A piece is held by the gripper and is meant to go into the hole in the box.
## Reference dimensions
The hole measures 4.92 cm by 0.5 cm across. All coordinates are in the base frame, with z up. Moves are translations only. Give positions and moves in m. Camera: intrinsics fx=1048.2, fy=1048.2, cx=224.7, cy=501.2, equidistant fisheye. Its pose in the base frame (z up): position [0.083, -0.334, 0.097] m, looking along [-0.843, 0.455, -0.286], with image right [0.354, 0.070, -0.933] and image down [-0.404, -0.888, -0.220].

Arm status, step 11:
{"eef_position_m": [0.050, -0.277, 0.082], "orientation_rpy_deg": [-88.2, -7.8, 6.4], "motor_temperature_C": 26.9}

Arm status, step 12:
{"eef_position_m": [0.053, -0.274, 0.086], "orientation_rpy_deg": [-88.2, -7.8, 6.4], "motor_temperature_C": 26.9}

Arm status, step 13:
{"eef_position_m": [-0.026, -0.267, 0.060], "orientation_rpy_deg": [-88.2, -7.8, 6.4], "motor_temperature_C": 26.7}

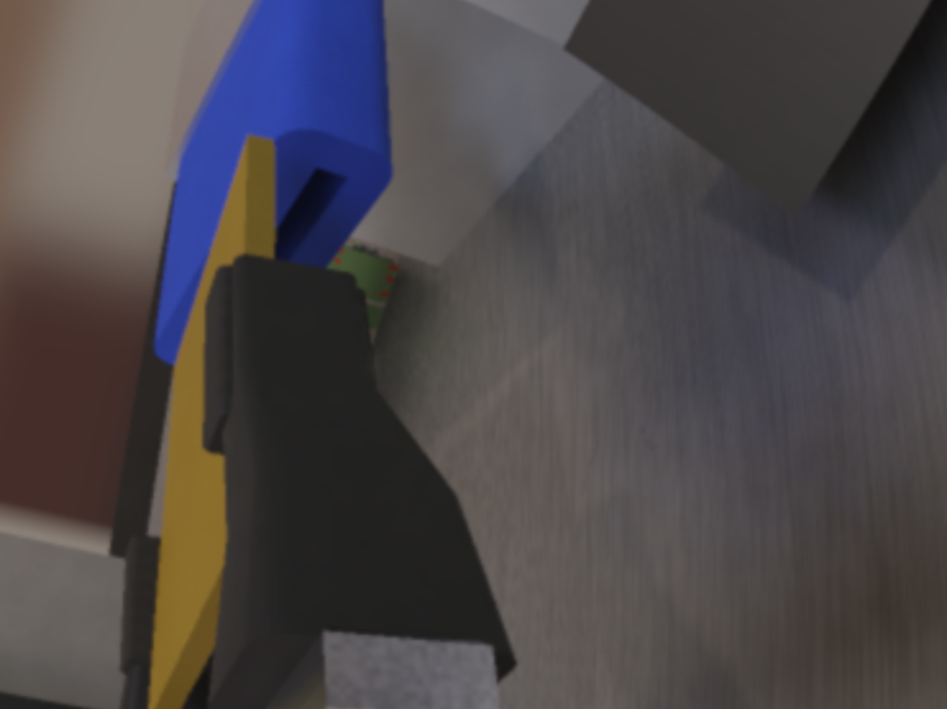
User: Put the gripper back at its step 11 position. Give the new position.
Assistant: [0.050, -0.277, 0.082]

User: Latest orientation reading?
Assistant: [-88.2, -7.8, 6.4]
